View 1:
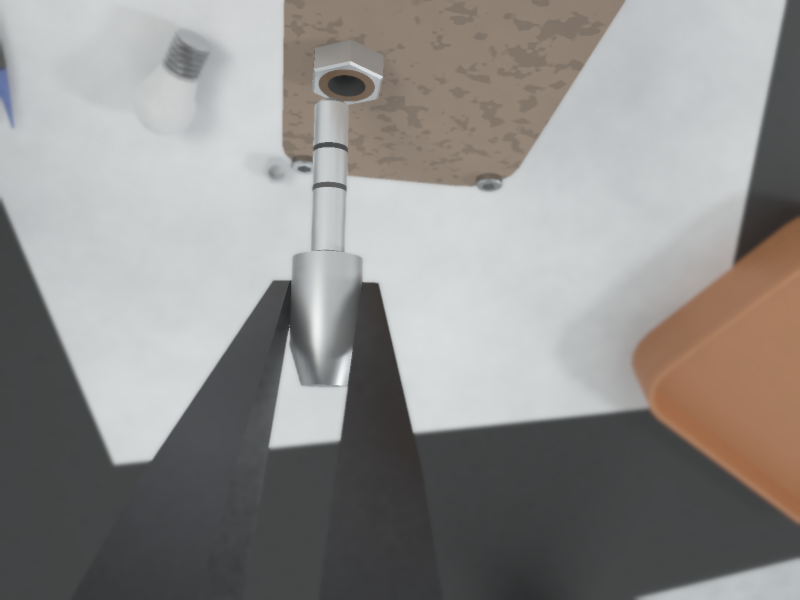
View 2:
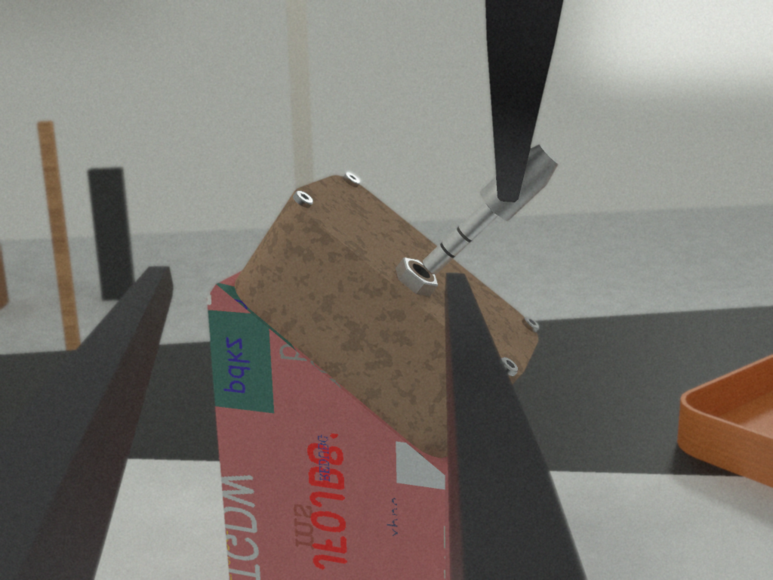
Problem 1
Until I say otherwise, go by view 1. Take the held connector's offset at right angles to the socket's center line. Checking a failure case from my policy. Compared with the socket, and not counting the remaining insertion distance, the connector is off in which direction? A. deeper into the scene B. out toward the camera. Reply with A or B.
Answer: A
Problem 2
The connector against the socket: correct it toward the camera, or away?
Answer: toward the camera
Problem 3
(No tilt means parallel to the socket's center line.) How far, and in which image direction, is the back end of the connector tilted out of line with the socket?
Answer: 2° to the right
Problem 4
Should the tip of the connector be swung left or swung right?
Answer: It should be swung right.
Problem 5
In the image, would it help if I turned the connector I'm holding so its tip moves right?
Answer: Yes
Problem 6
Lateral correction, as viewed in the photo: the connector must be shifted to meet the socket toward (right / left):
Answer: Right
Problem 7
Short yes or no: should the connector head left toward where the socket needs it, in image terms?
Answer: No
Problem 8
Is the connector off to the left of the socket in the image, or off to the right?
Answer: It's off to the left.
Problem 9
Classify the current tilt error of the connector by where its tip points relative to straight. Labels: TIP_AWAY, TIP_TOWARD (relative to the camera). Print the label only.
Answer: TIP_TOWARD
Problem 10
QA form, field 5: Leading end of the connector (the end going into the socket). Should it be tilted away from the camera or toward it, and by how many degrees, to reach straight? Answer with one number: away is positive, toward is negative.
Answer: 8°
